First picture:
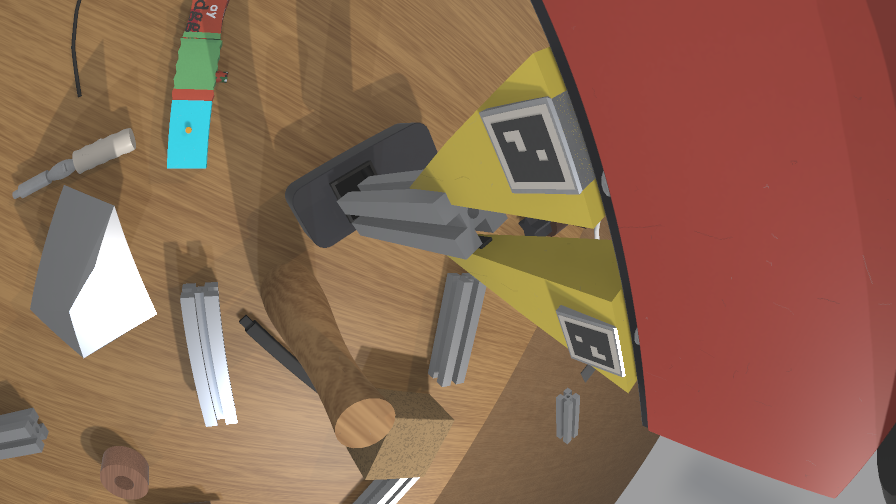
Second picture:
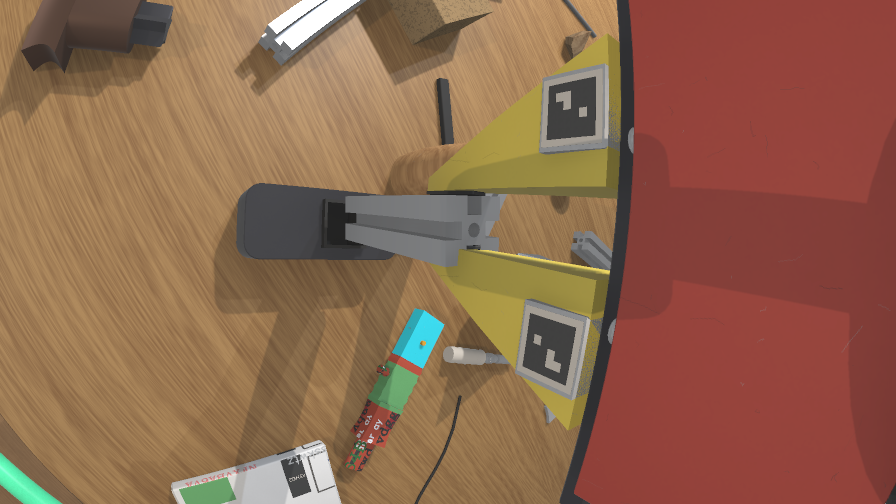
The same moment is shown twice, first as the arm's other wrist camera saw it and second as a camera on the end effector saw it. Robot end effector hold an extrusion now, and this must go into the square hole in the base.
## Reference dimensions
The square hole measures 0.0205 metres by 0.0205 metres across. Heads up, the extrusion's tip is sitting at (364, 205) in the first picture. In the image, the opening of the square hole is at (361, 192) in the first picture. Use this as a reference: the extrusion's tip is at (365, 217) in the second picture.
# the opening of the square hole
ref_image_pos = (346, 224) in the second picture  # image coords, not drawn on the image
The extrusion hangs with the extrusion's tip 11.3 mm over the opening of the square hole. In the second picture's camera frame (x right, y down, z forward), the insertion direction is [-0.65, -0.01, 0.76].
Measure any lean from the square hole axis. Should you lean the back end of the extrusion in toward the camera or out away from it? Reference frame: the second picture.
away
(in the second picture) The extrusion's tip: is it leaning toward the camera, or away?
away
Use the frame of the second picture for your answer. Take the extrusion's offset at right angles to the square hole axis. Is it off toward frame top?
Yes
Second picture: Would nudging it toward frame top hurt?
Yes
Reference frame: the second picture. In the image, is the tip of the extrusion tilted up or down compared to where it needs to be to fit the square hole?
up
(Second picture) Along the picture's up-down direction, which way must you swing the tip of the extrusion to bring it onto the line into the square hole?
Downward
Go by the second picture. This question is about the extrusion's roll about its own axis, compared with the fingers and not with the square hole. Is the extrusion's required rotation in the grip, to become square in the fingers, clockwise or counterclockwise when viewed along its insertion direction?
Clockwise
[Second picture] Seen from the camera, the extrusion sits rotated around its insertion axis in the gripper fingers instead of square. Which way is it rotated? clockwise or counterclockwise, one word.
counterclockwise
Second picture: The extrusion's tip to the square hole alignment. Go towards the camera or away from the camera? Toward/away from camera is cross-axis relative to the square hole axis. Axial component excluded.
towards
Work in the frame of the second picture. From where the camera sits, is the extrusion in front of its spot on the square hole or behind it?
behind
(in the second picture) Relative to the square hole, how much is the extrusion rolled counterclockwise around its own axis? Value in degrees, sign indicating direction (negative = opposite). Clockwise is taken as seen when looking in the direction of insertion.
5
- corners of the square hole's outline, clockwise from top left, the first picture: (334, 185), (369, 164), (386, 199), (353, 220)
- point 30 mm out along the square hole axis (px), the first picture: (385, 201)
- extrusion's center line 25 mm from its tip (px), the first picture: (387, 206)
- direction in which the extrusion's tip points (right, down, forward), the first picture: [-0.57, -0.12, 0.81]
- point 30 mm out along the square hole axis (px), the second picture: (376, 220)
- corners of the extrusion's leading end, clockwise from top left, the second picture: (345, 196), (384, 196), (384, 237), (345, 239)
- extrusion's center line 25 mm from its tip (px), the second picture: (388, 219)
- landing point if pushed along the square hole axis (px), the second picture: (354, 218)
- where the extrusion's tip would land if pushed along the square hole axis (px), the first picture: (356, 202)
